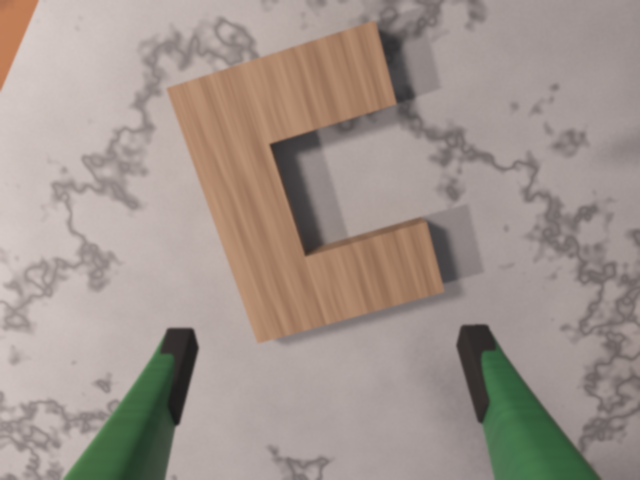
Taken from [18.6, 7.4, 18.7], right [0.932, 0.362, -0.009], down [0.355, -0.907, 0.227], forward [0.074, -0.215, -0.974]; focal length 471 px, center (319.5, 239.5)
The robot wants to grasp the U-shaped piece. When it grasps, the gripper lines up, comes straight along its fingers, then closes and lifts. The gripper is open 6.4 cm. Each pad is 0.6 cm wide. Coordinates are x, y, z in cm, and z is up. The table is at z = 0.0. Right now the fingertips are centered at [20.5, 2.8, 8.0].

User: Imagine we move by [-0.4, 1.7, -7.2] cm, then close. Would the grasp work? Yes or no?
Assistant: No
